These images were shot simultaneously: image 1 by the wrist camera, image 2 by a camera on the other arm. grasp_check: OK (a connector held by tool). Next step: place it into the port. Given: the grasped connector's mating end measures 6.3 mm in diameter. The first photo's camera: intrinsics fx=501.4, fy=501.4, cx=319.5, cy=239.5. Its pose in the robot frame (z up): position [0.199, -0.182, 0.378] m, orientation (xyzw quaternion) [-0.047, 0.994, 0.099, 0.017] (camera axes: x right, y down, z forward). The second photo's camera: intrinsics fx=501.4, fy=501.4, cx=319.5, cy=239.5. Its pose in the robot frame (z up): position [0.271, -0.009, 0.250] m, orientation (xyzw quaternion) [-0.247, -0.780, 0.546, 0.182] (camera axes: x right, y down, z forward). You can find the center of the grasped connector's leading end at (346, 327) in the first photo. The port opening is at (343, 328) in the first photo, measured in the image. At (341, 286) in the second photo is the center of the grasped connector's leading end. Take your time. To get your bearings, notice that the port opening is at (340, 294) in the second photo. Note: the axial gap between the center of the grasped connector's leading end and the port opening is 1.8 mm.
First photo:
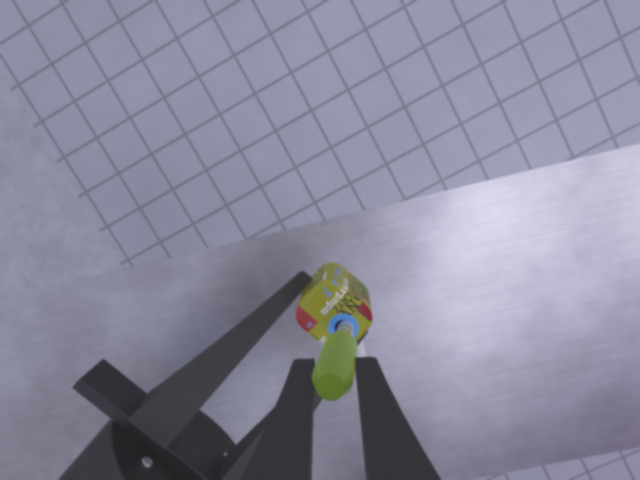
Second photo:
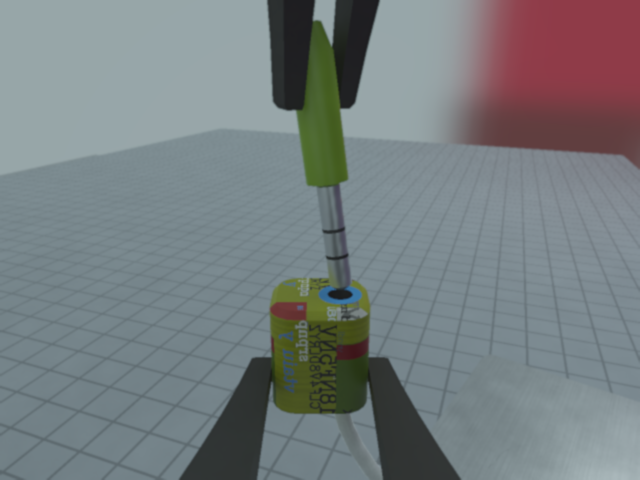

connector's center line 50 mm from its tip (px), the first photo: (336, 365)
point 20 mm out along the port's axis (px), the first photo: (342, 348)
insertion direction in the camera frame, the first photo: [0.05, -0.19, 0.98]
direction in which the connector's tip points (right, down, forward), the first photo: [0.11, -0.05, 0.99]
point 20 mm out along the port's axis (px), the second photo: (341, 226)
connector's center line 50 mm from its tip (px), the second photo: (317, 104)
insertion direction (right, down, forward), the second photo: [0.00, 0.94, 0.34]
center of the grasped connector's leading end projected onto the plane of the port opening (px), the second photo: (341, 292)
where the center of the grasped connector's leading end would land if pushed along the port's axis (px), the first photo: (346, 326)
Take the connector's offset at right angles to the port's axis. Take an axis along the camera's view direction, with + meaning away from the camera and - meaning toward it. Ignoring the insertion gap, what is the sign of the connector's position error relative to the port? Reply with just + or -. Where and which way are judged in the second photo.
+
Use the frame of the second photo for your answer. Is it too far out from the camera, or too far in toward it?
Too far out from the camera, 1 mm.
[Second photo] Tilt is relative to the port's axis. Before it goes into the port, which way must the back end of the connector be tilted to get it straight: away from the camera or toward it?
The back end must be tilted 4° toward the camera.
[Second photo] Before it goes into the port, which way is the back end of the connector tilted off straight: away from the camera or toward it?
The back end is tilted 4° away from the camera.
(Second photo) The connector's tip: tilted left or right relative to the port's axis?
right
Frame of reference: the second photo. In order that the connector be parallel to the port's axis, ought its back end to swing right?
yes
